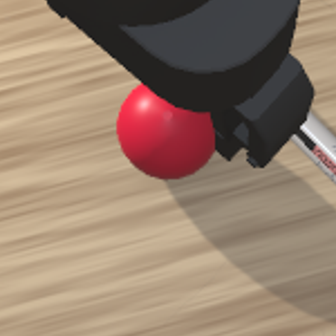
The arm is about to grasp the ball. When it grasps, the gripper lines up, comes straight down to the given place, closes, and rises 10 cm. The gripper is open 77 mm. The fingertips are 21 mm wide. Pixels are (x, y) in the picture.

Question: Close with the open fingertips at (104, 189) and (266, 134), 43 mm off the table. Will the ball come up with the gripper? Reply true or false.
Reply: false
